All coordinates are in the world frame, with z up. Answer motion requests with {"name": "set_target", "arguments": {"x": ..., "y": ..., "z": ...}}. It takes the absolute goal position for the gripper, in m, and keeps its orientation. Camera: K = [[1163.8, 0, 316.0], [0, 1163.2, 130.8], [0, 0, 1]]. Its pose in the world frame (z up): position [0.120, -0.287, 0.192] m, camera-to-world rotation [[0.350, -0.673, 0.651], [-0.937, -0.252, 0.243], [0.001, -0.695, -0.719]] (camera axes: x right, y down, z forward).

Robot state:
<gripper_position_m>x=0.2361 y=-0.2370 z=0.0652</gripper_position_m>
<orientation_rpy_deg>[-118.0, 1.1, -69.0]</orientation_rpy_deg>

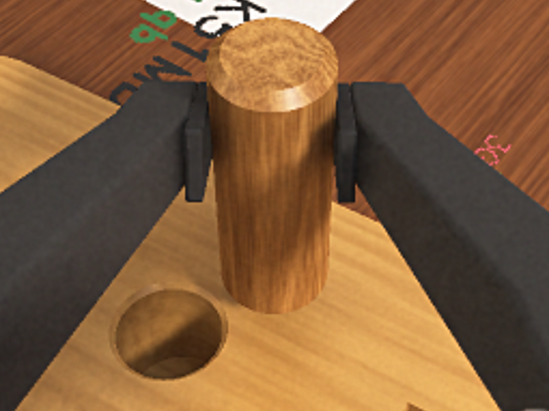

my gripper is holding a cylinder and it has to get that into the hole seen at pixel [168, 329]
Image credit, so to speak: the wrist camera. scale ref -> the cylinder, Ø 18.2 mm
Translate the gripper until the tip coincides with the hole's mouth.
{"name": "set_target", "arguments": {"x": 0.2236, "y": -0.2223, "z": 0.0585}}
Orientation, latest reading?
[-118.0, 1.1, -69.0]
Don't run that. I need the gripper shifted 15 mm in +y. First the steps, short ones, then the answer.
Now at x=0.2361 y=-0.2370 z=0.0652
Move by x=0.0000 y=0.0150 z=0.0000
x: 0.2361 + 0.0000 = 0.2361
y: -0.2370 + 0.0150 = -0.2220
z: 0.0652 + 0.0000 = 0.0652
So: {"name": "set_target", "arguments": {"x": 0.2361, "y": -0.2220, "z": 0.0652}}
